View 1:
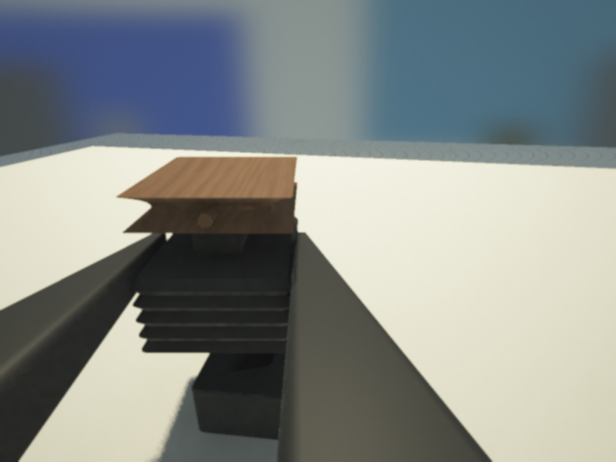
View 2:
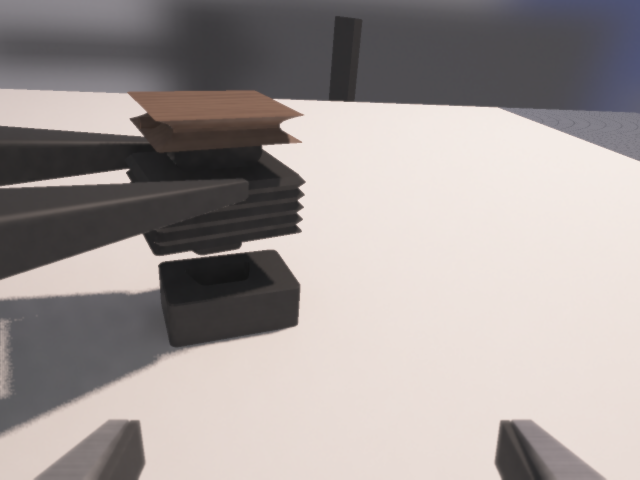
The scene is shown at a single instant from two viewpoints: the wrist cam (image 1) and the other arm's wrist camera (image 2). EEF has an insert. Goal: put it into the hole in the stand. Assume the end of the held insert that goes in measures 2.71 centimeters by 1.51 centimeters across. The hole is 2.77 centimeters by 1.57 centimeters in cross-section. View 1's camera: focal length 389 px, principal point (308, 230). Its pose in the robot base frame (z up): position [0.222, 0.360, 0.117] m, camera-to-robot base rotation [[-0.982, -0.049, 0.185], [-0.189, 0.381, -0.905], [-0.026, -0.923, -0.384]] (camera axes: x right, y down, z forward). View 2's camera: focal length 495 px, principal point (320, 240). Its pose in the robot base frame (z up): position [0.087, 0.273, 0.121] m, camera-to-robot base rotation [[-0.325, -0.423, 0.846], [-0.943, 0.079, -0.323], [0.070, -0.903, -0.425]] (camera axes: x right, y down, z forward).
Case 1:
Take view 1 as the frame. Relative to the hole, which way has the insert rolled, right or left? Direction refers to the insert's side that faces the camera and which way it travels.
right

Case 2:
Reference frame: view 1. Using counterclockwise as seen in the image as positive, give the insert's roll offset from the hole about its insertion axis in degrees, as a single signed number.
7.8
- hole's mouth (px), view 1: (256, 347)
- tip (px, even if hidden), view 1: (236, 325)
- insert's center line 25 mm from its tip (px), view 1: (231, 265)
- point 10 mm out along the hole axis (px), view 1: (254, 325)
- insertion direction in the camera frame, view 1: [0.03, 0.92, 0.38]
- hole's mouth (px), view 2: (221, 273)
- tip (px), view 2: (214, 244)
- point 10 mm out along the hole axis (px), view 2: (220, 252)
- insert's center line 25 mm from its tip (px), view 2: (214, 188)
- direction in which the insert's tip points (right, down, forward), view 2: [-0.09, 0.89, 0.44]
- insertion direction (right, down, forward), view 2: [-0.07, 0.90, 0.42]
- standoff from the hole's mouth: 10.3 mm
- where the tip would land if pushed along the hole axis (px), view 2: (215, 266)
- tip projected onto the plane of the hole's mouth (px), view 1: (238, 347)

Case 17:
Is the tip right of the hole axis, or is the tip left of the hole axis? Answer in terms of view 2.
left

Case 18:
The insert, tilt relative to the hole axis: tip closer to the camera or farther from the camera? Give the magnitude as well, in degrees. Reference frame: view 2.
1.4° farther
